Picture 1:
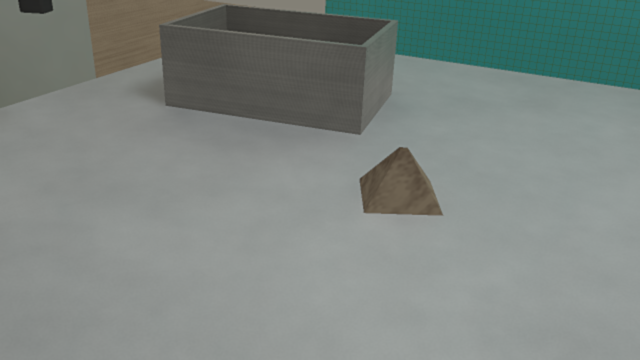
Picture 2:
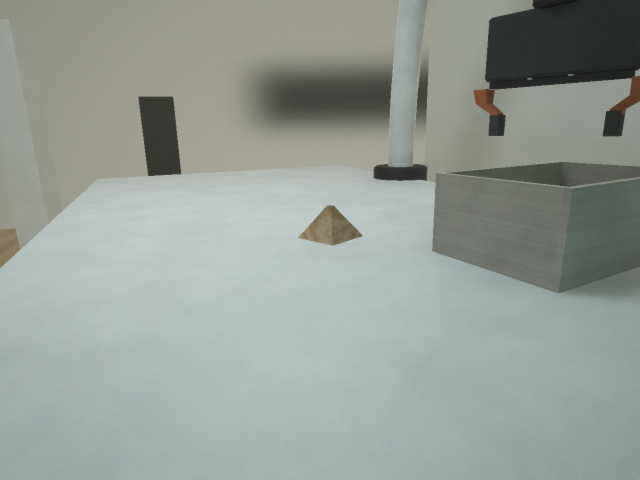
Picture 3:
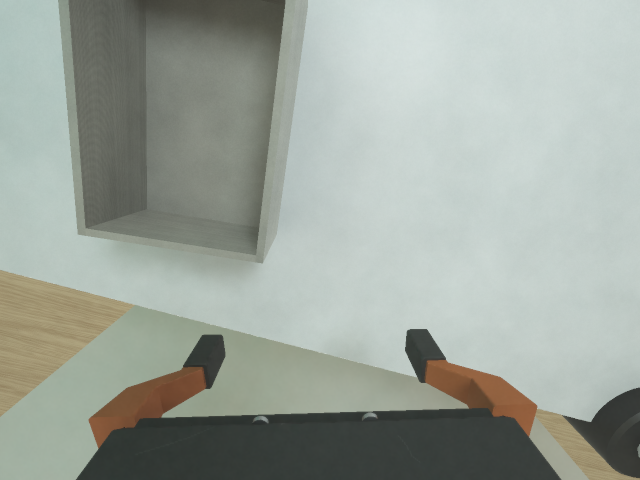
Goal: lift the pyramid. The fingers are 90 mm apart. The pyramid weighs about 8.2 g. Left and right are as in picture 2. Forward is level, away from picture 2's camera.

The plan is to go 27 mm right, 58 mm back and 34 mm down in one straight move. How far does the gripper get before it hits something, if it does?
All the way
